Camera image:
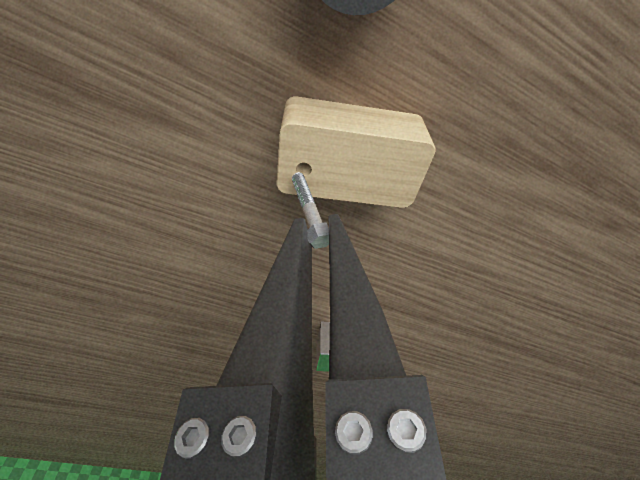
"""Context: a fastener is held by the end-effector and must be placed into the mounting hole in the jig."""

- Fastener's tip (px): [297, 176]
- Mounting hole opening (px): [303, 169]
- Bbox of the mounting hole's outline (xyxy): [296, 162, 311, 176]
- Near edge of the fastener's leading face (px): [298, 172]
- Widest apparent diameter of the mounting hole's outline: 16 px
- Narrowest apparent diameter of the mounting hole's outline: 13 px
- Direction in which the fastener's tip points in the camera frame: [-0.29, -0.78, 0.55]

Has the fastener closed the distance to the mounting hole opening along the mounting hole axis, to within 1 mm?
Yes
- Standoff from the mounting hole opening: 1 mm
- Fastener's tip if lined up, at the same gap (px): [303, 170]
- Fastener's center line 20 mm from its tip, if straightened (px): [294, 210]

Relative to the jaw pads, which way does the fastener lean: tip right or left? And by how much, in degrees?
15.9 degrees left

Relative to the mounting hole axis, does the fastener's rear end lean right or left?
Right

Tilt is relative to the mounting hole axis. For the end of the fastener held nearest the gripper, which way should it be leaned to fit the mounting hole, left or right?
left

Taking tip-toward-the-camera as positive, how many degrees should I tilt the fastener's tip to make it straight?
-7.6 degrees

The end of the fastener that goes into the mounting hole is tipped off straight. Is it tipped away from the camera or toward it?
toward

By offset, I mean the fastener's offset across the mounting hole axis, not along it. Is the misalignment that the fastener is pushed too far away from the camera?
Yes

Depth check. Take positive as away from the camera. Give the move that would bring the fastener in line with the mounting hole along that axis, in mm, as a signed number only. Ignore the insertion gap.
-3
